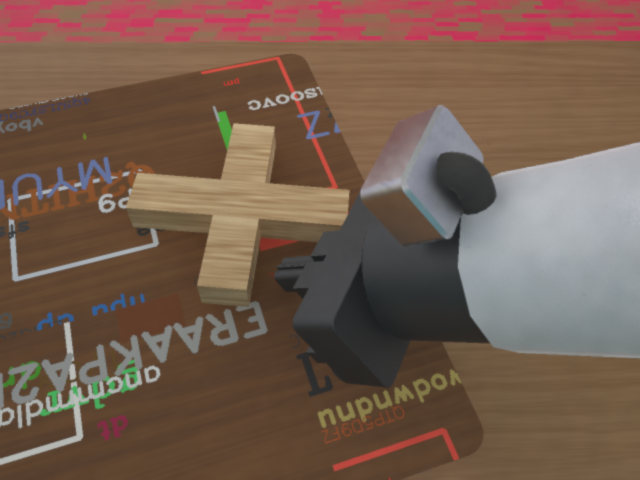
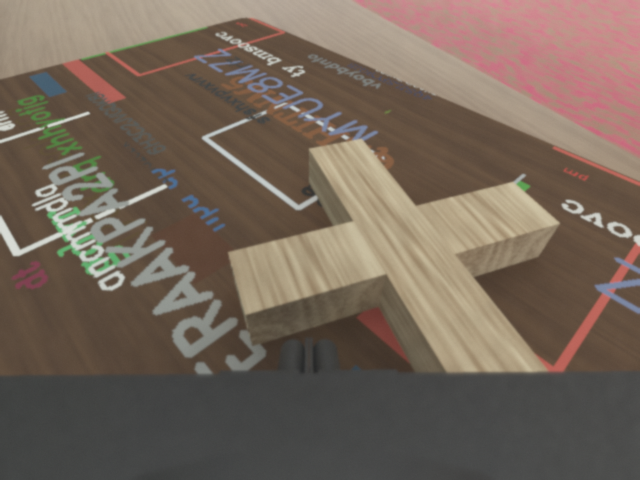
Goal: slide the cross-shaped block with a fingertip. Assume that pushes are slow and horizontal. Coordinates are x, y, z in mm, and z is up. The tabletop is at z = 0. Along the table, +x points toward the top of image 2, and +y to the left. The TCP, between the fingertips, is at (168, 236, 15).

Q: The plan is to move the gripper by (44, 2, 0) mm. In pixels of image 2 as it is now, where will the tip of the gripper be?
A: (307, 249)

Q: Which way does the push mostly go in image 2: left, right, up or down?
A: up

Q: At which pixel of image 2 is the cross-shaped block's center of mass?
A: (397, 254)

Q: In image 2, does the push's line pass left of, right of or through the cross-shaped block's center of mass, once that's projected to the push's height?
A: Left of it

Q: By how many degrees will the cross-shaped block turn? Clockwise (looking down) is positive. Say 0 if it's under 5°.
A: 20
